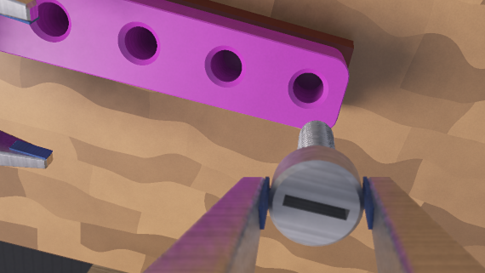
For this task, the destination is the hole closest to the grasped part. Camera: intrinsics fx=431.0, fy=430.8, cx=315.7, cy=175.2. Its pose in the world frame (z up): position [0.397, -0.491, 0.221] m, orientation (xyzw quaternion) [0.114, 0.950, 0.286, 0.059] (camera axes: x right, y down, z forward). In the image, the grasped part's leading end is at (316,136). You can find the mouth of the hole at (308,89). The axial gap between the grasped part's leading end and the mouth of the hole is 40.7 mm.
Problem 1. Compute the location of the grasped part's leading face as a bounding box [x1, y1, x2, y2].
[299, 120, 332, 151]

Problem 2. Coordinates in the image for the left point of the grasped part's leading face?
(299,136)

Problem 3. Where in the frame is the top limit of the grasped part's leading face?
(316,120)

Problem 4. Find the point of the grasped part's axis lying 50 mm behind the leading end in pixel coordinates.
(316,202)

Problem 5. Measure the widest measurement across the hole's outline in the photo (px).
31 px

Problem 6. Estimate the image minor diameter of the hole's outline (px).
31 px

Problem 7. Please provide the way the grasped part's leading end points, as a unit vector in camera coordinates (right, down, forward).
[0.00, -0.40, 0.92]

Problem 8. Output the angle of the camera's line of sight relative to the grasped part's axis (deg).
18°

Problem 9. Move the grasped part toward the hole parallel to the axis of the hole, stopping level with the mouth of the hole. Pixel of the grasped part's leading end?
(316,106)

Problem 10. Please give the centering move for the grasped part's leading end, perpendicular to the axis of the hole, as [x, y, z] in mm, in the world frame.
[1.5, -8.0, -1.2]

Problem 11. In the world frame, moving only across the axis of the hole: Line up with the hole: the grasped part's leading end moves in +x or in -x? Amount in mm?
+x, 1.5 mm

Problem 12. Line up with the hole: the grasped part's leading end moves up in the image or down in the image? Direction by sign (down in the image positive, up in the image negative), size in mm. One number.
-7.5

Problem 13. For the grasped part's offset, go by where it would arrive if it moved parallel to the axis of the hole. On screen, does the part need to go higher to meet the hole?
Yes

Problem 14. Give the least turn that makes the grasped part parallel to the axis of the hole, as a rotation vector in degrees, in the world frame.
[0, 0, 0]

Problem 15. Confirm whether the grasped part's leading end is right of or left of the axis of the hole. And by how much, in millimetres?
right, 3.4 mm

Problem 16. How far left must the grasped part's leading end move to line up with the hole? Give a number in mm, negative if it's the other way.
3.4

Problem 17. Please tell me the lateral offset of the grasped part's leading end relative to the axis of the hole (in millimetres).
8.2 mm

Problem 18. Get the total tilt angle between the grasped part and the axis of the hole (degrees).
0°
